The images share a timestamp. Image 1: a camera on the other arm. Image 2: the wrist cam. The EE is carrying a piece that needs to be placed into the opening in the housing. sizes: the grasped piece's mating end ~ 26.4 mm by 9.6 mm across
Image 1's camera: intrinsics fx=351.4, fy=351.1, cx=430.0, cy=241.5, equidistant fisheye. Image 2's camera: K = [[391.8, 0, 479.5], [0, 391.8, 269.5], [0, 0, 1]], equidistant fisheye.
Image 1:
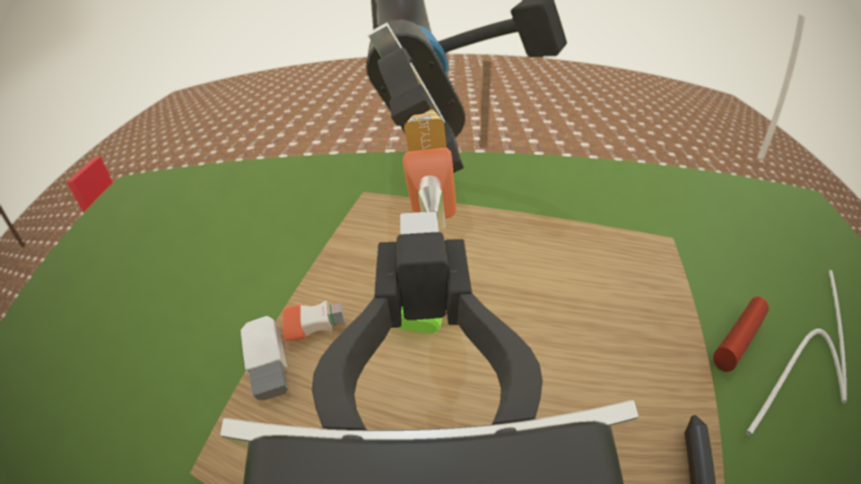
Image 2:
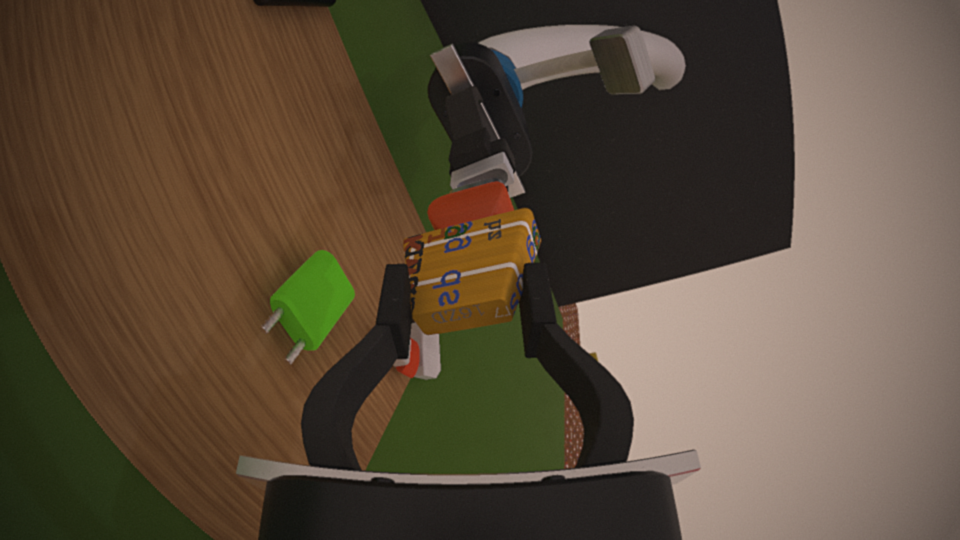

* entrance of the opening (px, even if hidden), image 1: (419, 242)
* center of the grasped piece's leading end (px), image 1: (433, 220)
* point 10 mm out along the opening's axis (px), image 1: (418, 224)
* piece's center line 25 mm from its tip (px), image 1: (430, 185)
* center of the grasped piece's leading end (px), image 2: (477, 185)
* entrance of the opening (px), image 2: (482, 183)
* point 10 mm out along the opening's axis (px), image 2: (482, 194)
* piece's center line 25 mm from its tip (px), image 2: (473, 216)
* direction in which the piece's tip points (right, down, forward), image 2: [0.06, -0.69, 0.73]
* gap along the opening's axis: 11 mm
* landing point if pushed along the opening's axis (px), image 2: (477, 173)
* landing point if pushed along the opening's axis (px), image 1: (435, 239)

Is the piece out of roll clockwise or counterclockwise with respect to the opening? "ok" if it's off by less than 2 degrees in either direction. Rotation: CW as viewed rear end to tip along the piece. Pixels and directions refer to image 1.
clockwise

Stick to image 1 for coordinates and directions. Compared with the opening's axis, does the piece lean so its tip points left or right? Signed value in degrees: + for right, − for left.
-2.4

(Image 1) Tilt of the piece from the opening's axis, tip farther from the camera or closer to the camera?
closer

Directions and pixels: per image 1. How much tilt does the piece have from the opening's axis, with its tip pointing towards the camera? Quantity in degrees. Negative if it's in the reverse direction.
1.9

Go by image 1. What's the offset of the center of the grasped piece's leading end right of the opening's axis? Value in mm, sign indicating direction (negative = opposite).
6

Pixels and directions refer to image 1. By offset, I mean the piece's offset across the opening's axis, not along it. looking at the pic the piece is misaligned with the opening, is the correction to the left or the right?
to the left

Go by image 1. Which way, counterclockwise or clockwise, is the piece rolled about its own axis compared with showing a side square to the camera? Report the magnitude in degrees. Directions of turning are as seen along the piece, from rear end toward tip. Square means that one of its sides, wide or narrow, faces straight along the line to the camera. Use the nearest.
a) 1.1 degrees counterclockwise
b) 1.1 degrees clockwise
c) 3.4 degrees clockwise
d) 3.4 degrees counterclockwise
c

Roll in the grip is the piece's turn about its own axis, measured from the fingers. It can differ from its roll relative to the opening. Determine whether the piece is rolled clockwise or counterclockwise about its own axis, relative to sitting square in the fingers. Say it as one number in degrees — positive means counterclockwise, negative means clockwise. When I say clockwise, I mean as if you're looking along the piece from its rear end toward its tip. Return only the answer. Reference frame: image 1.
20.2

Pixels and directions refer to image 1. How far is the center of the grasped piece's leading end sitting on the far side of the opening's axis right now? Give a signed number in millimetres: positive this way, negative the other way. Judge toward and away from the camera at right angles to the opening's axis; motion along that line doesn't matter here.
0

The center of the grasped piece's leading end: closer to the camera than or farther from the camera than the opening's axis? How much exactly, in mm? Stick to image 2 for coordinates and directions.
6 mm closer
